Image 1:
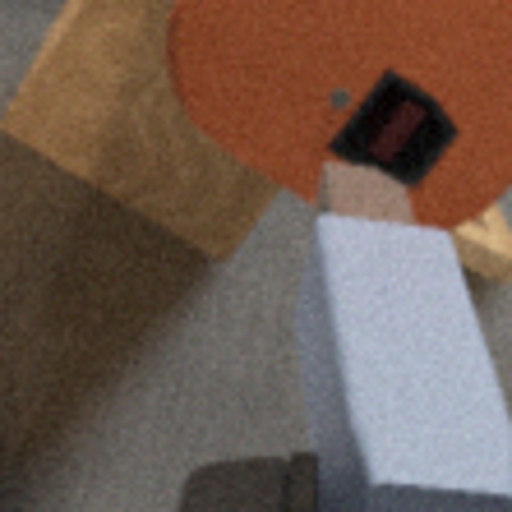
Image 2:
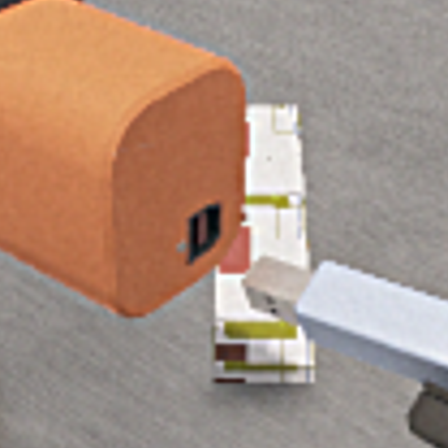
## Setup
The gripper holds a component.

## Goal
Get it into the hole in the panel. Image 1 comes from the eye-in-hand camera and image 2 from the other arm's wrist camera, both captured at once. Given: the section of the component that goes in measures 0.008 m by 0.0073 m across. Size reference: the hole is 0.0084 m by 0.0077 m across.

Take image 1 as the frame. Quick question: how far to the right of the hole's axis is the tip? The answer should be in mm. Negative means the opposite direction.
-3.8

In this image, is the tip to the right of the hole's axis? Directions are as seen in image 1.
no

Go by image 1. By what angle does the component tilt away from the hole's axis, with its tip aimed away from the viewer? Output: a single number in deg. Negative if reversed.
-1

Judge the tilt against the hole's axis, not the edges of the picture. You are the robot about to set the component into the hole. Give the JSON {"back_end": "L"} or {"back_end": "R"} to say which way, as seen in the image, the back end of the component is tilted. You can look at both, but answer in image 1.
{"back_end": "R"}

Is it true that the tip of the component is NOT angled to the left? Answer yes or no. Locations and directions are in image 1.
no

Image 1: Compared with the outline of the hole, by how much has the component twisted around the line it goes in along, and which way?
Anticlockwise, 23°.

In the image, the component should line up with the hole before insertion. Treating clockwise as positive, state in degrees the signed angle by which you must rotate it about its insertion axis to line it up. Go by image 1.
+23°
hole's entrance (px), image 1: (397, 134)
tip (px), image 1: (356, 207)
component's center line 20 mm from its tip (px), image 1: (382, 325)
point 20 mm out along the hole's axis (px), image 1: (401, 231)
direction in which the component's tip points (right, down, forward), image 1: [-0.17, -0.38, 0.91]
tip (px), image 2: (255, 279)
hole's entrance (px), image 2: (205, 230)
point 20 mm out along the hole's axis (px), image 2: (294, 273)
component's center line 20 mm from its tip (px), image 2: (355, 314)
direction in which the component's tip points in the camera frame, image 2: [-0.85, -0.29, 0.44]
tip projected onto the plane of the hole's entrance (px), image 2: (196, 250)
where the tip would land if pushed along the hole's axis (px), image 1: (357, 144)
